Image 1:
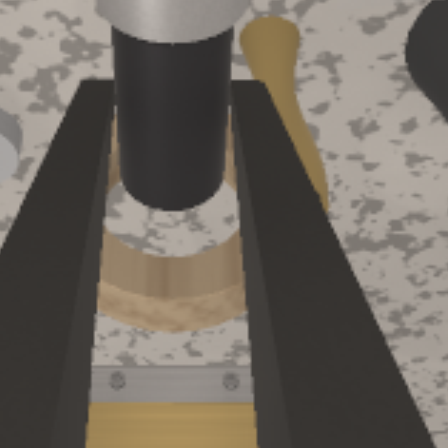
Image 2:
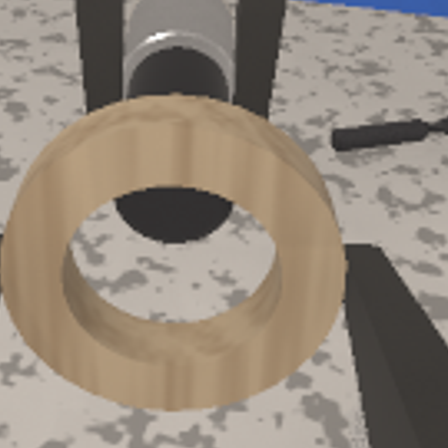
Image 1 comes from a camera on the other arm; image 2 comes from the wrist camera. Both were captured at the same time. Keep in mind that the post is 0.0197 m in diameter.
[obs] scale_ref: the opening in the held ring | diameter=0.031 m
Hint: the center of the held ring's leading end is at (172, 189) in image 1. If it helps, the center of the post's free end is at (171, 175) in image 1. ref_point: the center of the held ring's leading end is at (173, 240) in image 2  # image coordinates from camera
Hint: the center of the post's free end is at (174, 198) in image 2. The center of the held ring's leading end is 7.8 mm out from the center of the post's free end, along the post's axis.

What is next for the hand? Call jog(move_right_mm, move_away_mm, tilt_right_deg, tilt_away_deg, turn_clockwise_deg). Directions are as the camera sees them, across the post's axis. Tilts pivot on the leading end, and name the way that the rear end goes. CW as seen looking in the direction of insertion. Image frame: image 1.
jog(-0.1, -3.0, 0, 0, 0)
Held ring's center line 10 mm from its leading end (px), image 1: (172, 220)
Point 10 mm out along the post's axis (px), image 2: (172, 231)
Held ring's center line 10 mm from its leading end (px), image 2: (171, 279)
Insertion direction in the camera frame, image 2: [0.03, -0.47, 0.88]
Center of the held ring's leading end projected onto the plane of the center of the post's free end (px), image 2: (174, 214)
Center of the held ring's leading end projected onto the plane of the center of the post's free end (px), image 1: (172, 163)

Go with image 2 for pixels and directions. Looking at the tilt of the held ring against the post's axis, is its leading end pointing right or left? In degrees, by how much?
0°
